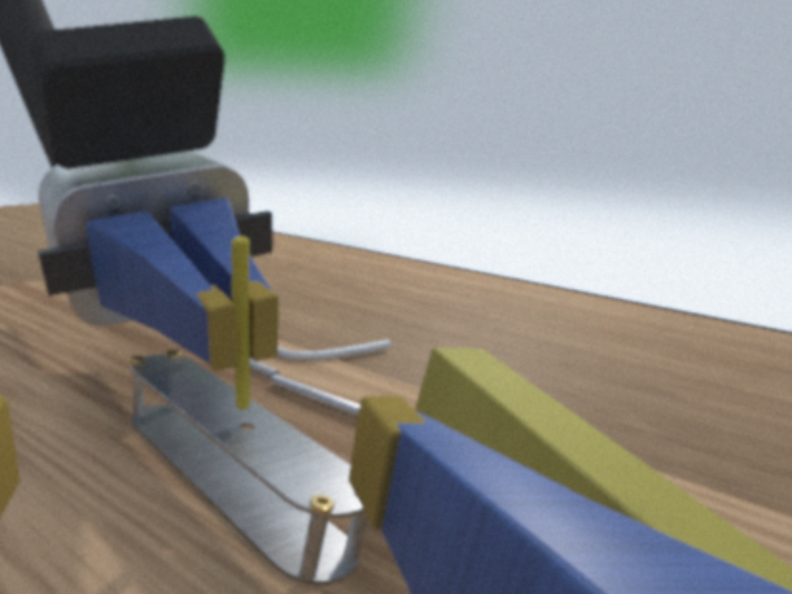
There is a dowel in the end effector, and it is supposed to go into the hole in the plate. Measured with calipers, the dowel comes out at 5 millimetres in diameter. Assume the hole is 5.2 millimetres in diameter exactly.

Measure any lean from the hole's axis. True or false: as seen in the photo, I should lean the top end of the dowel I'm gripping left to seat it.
False
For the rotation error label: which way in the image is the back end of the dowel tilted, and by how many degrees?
Left, 6°
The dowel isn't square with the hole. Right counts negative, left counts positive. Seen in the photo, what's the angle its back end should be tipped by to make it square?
-6°
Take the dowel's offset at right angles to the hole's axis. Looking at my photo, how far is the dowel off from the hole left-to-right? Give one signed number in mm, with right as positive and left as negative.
-2.0 mm
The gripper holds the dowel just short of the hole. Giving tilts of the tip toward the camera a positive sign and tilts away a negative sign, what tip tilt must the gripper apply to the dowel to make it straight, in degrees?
+7°
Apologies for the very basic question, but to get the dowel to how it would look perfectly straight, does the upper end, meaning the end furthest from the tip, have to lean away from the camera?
Yes
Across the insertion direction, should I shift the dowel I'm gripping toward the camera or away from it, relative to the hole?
I should shift it toward the camera.
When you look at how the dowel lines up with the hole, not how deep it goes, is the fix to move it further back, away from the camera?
No
